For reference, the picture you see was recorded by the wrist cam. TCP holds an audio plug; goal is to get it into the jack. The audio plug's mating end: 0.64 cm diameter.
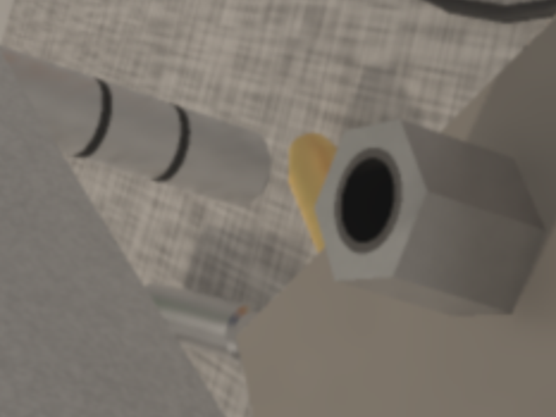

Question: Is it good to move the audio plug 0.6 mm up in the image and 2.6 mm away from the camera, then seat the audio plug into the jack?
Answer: Not yet. That move goes the wrong way. Tilt the audio plug's tail end 5 degrees away from the camera, pivoting on its tip. Move the audio plug 0.6 mm up in the image and 2.6 mm toward the camera. Then push it straight in.
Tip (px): [254, 171]
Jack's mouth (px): [367, 199]
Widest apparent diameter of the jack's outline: 87 px
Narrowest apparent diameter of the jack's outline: 53 px
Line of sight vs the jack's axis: 54 degrees
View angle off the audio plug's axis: 53 degrees
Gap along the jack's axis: 9.5 mm
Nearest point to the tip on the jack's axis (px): [272, 169]
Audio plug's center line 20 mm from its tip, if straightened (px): [43, 104]
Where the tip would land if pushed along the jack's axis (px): [347, 201]
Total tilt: 5 degrees
